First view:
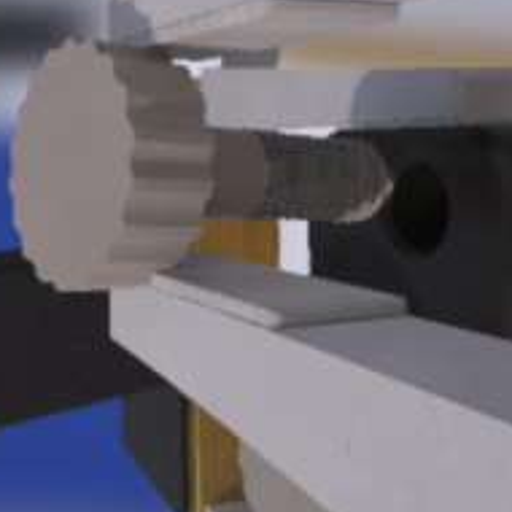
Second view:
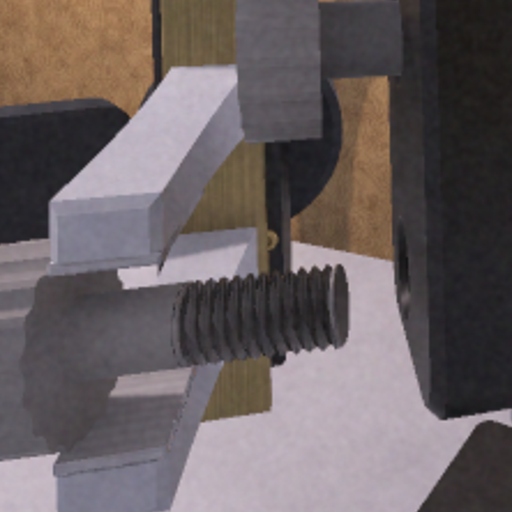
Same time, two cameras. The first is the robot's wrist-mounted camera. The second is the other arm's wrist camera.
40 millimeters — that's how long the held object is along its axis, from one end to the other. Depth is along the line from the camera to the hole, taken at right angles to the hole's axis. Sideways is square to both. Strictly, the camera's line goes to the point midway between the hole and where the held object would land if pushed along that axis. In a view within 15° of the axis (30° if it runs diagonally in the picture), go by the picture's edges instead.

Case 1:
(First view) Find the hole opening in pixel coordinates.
x=412, y=207

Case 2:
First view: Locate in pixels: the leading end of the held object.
x=356, y=180

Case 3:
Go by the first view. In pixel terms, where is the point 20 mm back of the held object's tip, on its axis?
x=227, y=172

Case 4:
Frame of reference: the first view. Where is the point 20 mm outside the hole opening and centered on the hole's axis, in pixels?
x=271, y=213

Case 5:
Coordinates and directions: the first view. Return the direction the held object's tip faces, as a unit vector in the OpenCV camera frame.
[0.84, 0.07, 0.54]

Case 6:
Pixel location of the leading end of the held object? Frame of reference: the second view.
x=343, y=304

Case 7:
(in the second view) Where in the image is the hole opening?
x=403, y=267

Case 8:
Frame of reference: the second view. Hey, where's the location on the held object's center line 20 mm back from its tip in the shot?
x=177, y=325

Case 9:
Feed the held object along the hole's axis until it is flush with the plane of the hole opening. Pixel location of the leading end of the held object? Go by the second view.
x=404, y=296

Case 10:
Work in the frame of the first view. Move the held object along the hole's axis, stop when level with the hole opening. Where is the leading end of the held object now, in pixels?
x=407, y=179

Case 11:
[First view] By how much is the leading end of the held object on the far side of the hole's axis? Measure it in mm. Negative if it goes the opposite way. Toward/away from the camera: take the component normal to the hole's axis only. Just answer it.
1

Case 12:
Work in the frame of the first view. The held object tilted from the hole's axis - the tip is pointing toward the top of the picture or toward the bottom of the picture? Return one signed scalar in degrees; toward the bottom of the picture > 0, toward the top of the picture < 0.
3

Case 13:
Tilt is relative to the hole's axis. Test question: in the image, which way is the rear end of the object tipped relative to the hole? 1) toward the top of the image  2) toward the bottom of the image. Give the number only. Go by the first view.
1

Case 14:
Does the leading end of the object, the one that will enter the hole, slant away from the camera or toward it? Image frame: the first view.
away

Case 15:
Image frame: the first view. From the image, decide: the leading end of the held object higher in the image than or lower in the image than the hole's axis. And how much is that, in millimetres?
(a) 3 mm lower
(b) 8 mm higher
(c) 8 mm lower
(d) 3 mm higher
d

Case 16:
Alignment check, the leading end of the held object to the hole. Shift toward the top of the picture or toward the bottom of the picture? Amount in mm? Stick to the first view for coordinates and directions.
3 mm down

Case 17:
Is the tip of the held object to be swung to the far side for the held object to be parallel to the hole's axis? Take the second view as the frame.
yes

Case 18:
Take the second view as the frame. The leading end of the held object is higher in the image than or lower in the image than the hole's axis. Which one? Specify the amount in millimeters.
4 mm lower
